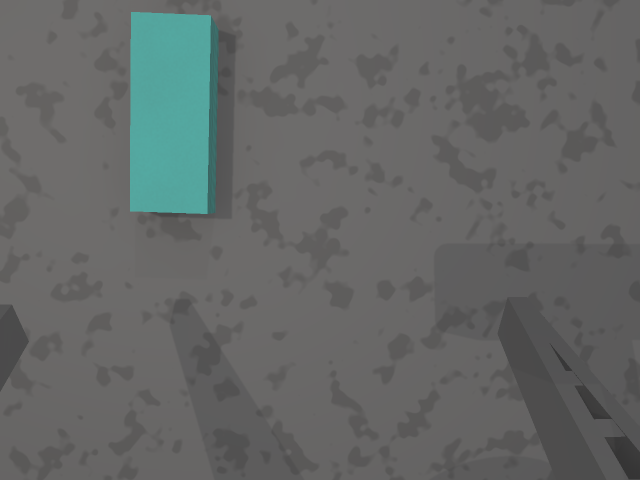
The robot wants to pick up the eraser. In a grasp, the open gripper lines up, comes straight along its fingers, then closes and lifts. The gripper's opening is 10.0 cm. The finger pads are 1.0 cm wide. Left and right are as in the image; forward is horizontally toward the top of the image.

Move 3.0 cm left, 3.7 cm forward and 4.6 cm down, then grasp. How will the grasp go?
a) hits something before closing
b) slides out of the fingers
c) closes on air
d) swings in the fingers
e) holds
e

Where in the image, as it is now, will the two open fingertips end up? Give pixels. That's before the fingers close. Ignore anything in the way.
(0, 161) and (344, 158)

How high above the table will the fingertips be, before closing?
0.5 cm

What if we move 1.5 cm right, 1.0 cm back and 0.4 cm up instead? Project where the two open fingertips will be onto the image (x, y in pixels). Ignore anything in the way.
(87, 378) and (582, 369)

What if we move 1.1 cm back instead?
(23, 377) and (500, 369)

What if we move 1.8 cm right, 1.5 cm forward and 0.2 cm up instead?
(99, 253) and (594, 246)
